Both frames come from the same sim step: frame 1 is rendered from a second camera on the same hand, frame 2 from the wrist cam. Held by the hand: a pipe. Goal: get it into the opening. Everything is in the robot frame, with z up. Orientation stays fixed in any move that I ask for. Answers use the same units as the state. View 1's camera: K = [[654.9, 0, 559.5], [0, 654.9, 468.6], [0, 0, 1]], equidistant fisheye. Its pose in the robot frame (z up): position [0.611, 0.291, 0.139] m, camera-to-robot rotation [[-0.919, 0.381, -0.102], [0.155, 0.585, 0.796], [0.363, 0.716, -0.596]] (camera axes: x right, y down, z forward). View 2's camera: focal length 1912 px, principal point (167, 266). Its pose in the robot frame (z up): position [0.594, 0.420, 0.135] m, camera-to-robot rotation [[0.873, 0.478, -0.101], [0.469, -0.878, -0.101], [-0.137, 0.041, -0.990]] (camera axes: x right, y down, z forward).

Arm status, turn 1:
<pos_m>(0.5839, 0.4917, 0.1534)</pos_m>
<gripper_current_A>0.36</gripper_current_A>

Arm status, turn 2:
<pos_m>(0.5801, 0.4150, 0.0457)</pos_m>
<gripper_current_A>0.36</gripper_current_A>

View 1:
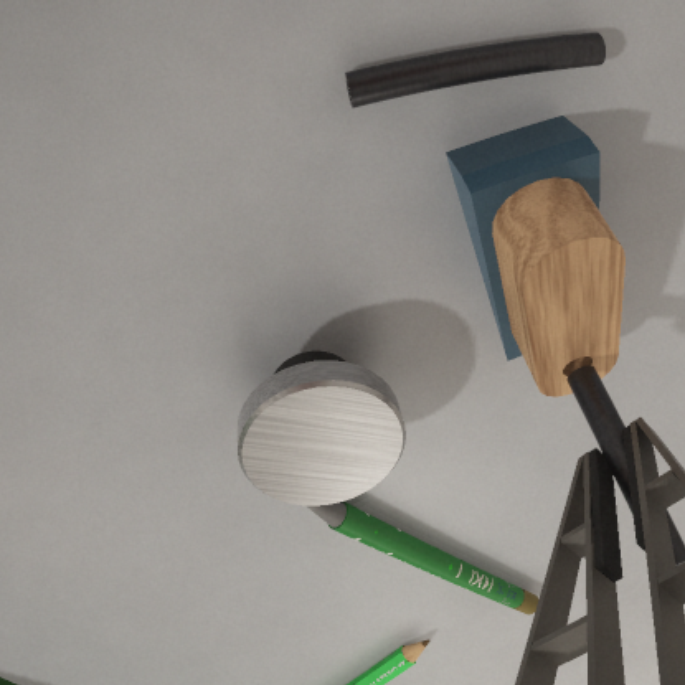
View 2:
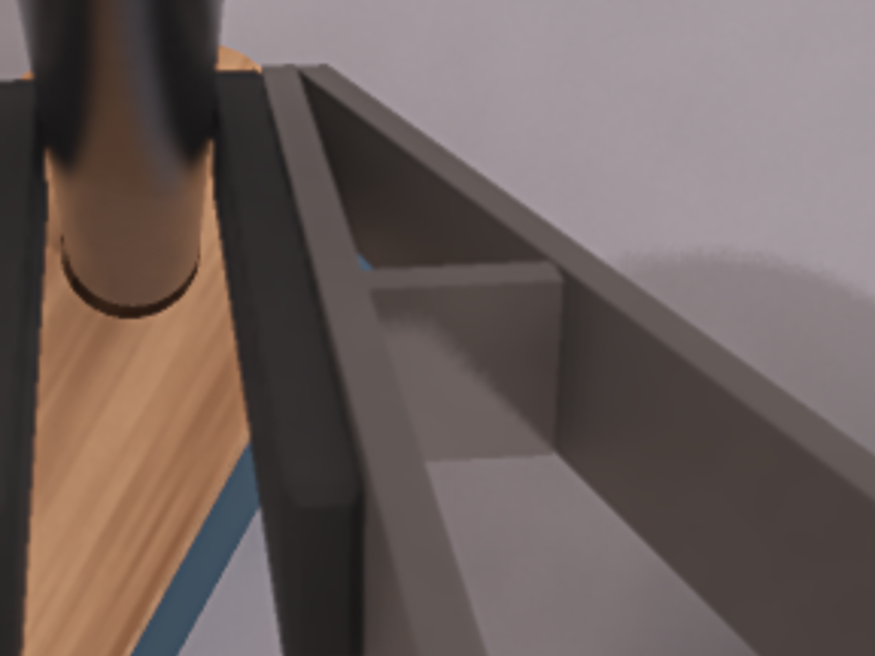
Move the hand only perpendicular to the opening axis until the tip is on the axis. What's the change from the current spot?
(-0.0002, -0.0001, 0.0000)

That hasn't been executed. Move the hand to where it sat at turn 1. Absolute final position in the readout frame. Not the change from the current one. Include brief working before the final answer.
Now at (0.5801, 0.4150, 0.0457)
Move by (0.0038, 0.0767, 0.1077)
x: 0.5801 + 0.0038 = 0.5839
y: 0.4150 + 0.0767 = 0.4917
z: 0.0457 + 0.1077 = 0.1534
Answer: (0.5839, 0.4917, 0.1534)

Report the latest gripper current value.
0.36 A
